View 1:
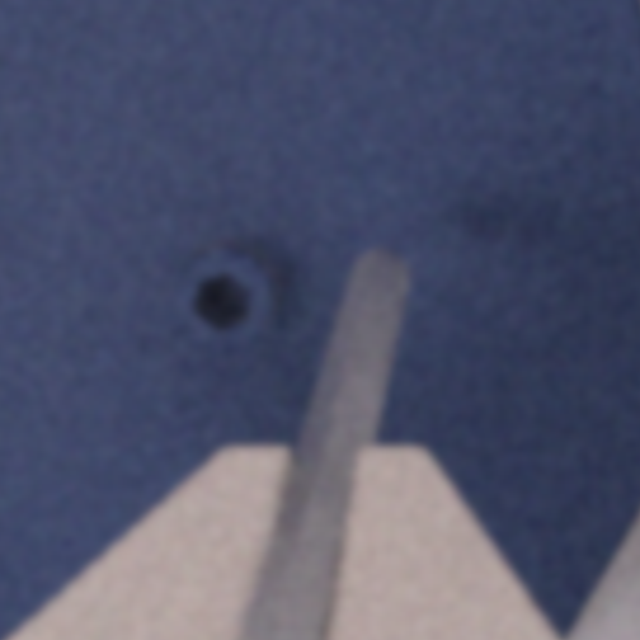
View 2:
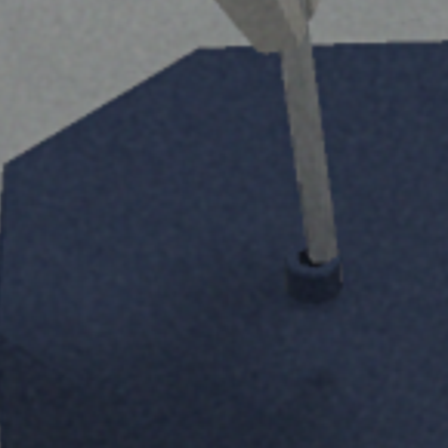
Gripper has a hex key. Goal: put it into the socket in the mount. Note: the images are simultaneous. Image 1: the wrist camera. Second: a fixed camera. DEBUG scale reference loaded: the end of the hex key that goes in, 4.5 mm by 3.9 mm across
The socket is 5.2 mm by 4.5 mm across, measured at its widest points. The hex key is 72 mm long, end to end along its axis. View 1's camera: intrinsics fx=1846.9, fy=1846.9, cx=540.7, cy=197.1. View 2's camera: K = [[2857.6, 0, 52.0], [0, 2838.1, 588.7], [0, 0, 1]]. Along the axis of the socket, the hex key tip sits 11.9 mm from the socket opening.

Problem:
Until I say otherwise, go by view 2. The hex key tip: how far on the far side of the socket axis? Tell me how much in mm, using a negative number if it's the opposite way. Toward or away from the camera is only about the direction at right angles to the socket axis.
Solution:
-14.7
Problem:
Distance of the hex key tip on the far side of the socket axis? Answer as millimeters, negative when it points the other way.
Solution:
-14.7
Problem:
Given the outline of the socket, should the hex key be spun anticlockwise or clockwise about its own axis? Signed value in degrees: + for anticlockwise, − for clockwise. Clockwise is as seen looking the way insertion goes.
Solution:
-10
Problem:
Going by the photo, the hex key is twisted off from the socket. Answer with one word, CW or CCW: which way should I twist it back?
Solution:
CW
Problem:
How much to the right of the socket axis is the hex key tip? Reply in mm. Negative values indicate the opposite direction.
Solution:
1.4
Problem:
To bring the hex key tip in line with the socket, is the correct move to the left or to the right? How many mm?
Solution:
Left, 1.4 mm
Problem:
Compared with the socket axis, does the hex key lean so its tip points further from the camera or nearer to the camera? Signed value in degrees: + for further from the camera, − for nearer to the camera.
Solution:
-3
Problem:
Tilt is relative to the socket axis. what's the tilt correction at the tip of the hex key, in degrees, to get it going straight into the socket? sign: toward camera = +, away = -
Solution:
-3°
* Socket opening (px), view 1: [222, 302]
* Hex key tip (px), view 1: [381, 272]
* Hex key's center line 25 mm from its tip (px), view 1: [349, 397]
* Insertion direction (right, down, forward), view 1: [-0.03, -0.15, 0.99]
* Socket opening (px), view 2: [313, 257]
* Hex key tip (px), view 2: [323, 255]
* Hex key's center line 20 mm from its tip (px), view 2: [307, 138]
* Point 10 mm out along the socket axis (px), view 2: [313, 204]
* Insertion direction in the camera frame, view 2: [0.06, 0.71, 0.70]
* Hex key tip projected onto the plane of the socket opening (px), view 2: [322, 319]
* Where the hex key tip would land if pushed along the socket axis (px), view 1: [390, 244]
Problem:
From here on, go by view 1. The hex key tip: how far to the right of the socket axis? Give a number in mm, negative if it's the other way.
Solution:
14.0
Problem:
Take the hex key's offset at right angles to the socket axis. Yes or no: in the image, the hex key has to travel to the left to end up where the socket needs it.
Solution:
Yes
